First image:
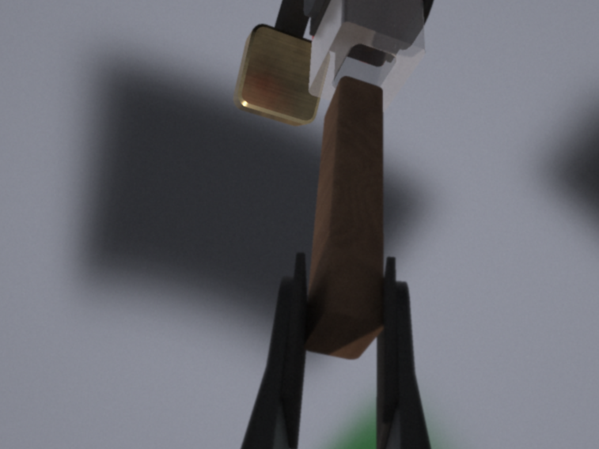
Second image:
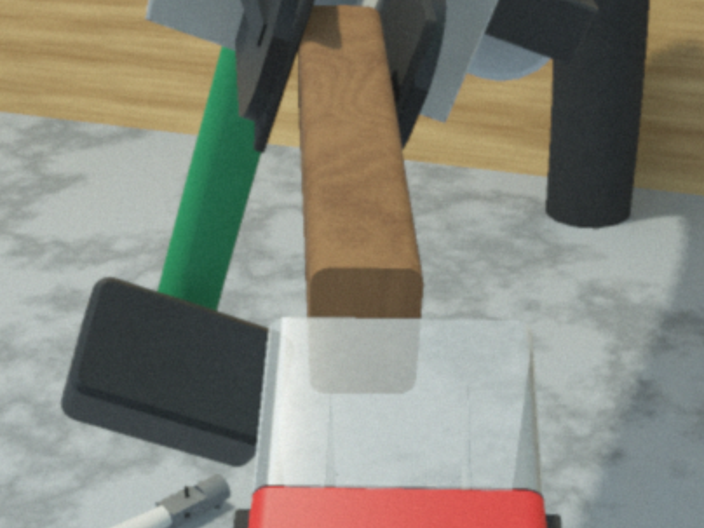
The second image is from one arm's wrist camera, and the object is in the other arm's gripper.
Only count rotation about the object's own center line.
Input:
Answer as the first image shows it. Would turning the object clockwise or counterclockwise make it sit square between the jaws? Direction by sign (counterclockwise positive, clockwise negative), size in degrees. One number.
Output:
+18
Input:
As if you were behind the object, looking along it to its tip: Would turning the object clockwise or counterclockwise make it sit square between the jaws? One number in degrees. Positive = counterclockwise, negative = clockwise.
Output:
+18
